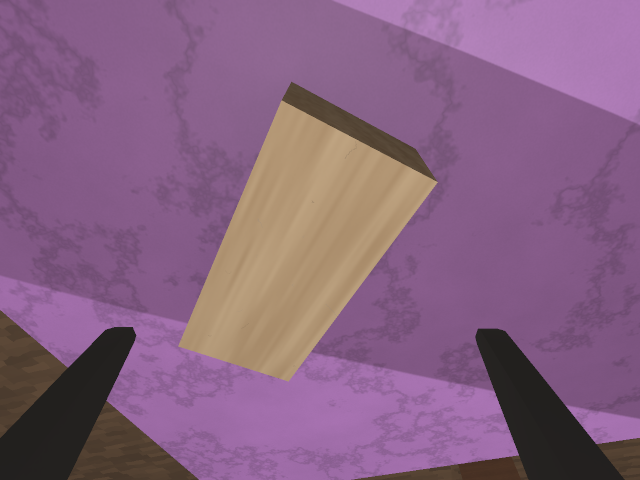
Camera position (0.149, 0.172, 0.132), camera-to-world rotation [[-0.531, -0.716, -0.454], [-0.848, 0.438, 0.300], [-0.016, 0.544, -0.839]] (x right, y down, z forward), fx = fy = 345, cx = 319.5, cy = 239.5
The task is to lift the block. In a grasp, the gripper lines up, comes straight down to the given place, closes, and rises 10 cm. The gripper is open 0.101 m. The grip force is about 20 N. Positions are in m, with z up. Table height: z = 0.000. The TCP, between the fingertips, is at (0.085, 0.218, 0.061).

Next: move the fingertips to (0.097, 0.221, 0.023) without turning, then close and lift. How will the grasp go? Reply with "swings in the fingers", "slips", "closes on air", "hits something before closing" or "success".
success

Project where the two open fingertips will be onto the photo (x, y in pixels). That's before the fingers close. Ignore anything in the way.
(151, 238) and (421, 237)
